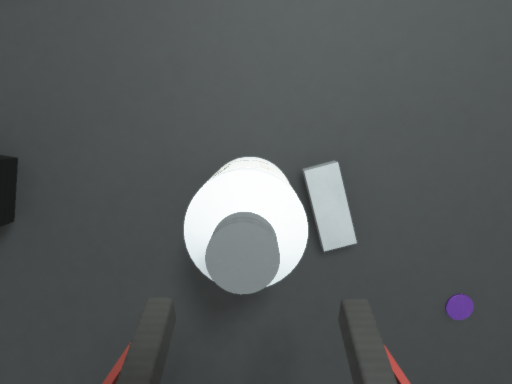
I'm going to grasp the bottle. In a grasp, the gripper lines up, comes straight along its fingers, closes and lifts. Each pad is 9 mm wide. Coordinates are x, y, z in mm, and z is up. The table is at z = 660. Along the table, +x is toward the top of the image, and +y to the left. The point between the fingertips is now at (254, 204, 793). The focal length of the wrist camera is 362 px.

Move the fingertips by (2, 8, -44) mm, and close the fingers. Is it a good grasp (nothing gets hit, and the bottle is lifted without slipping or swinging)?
No

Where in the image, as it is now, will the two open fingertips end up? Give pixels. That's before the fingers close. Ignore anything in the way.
(178, 259) and (301, 259)

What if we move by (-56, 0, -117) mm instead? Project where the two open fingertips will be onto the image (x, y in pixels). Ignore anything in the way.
(215, 302) and (299, 302)

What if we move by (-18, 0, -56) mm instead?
(200, 288) and (313, 288)

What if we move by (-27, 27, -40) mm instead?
(140, 320) and (262, 321)

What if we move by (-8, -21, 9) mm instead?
(234, 345) and (409, 346)

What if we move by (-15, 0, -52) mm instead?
(199, 286) and (315, 287)

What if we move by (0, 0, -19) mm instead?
(185, 286) and (328, 286)
